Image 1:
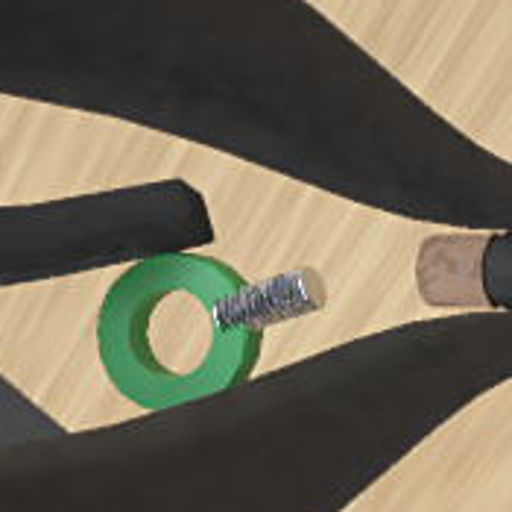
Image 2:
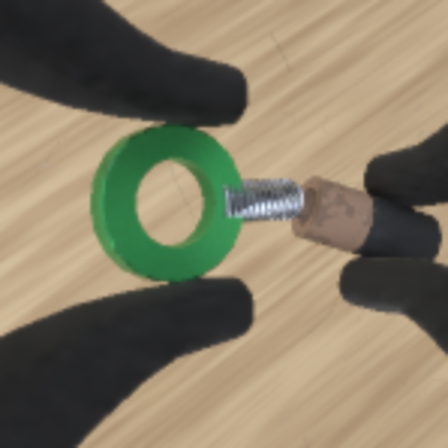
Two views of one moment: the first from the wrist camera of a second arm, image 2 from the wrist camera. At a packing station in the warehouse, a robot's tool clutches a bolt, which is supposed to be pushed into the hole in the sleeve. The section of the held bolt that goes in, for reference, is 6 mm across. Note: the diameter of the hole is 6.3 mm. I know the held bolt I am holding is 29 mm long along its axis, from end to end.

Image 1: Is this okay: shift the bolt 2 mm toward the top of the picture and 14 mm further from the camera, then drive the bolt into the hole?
No. Tilt the bolt's back end 18.0° toward the top of the picture and 9.1° further from the camera, pivoting on its leading end. Then make that move, and slide it straight in.

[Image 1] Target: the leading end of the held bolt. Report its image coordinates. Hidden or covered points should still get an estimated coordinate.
[315, 286]

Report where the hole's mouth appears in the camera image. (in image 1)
[435, 270]

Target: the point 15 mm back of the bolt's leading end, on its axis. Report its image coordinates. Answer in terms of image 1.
[207, 322]

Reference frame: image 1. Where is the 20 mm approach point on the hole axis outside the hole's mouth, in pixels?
[311, 270]

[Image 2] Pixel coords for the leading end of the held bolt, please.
[292, 199]

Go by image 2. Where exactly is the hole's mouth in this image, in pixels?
[306, 206]

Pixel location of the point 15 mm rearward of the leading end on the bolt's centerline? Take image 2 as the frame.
[198, 202]

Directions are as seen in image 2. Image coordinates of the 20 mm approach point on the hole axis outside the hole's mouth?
[191, 169]

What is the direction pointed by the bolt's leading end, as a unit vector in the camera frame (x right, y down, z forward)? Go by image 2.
[0.79, -0.01, 0.61]

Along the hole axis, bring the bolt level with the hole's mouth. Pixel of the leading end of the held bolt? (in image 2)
[345, 216]

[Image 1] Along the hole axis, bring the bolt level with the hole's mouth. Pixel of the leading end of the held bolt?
[376, 287]
